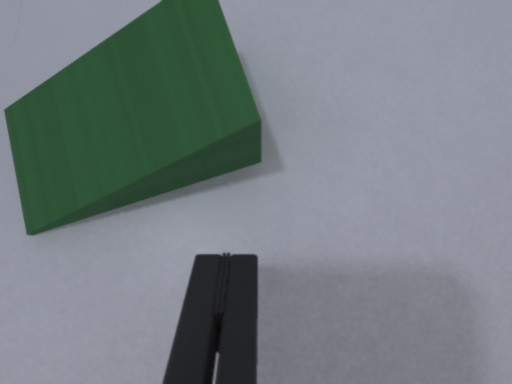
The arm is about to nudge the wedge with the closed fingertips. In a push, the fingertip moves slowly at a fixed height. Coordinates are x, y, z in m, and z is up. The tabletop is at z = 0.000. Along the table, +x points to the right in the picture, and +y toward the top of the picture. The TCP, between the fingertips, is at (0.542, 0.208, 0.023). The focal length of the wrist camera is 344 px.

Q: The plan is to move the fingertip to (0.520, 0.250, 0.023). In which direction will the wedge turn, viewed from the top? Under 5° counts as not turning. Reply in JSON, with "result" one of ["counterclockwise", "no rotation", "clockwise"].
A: {"result": "no rotation"}

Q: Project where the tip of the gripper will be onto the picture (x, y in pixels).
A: (162, 138)
